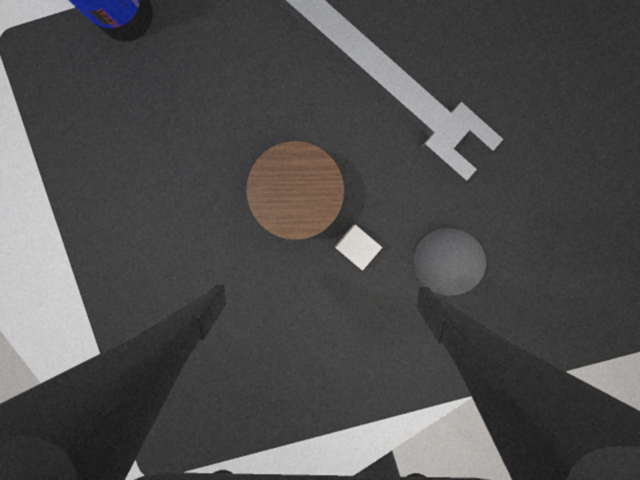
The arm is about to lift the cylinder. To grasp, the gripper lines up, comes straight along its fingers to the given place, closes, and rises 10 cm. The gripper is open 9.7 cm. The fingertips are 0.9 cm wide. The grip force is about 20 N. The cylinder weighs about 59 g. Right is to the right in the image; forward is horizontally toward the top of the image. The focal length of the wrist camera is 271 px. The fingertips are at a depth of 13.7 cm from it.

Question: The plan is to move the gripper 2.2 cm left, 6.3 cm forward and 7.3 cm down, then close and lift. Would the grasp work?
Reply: Yes.

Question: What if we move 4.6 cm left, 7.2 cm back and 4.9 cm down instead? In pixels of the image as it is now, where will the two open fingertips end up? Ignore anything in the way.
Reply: [188, 377] and [325, 379]

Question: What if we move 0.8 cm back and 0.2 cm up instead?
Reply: [224, 310] and [418, 312]

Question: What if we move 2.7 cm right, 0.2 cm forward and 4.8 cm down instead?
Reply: [290, 274] and [433, 275]

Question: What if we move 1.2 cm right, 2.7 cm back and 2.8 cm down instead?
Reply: [262, 326] and [421, 328]
